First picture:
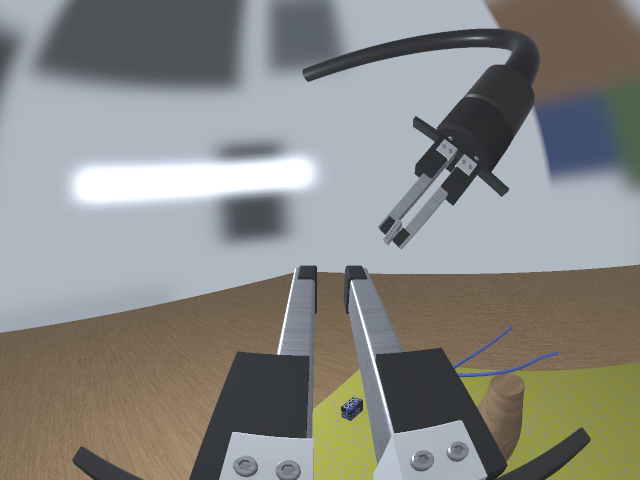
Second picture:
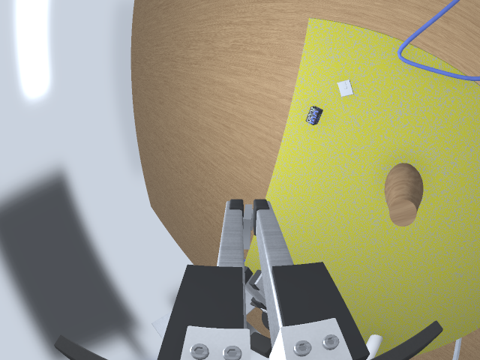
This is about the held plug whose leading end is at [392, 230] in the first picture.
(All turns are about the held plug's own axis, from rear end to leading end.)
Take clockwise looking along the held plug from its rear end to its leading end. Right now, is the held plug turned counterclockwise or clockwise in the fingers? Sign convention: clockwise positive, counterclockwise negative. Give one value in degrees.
6
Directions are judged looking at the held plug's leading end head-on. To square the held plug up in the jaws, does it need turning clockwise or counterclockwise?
Clockwise
